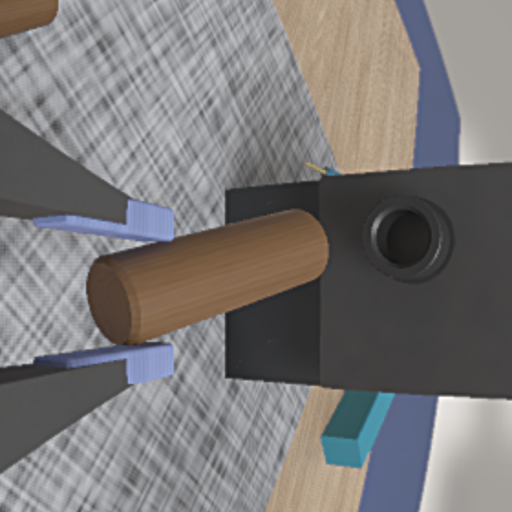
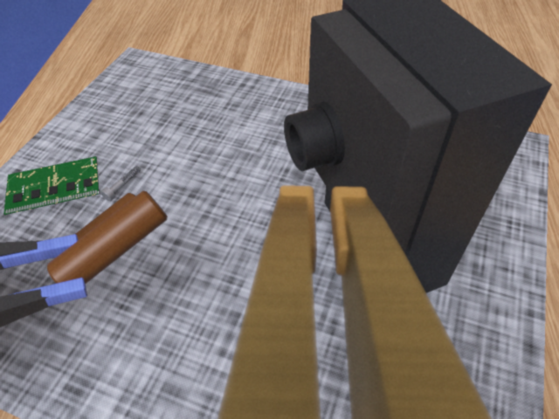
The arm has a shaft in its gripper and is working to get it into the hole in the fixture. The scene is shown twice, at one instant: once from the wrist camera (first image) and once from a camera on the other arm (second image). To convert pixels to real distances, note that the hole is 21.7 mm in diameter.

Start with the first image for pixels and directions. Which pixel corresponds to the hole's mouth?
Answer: (400, 236)
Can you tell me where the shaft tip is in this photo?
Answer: (302, 244)
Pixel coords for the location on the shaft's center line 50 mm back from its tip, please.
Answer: (150, 290)
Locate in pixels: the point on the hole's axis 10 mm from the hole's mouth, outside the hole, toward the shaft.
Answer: (393, 234)
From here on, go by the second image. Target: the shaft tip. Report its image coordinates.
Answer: (157, 203)
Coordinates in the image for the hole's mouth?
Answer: (294, 143)
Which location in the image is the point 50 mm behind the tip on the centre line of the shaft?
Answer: (77, 265)
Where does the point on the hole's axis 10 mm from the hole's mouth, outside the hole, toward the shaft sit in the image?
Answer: (277, 148)
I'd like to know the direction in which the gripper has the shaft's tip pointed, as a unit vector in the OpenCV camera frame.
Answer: [0.76, -0.63, 0.15]
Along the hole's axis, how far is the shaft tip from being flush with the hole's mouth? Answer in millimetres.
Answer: 81.6 mm
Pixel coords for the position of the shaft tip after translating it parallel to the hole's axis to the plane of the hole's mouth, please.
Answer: (300, 160)
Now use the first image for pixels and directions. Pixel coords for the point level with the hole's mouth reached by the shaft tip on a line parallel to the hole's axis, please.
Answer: (388, 259)
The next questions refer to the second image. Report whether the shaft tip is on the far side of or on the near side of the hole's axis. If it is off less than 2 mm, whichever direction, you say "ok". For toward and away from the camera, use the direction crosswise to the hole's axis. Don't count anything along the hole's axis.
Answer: near side
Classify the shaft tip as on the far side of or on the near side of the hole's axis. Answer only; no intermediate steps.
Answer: near side
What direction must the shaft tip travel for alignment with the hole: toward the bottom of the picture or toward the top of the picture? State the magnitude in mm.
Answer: up, 10.0 mm
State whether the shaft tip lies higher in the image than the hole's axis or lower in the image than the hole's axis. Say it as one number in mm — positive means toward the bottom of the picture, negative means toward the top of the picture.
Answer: 10.0
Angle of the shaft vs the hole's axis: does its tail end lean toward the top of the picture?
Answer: no
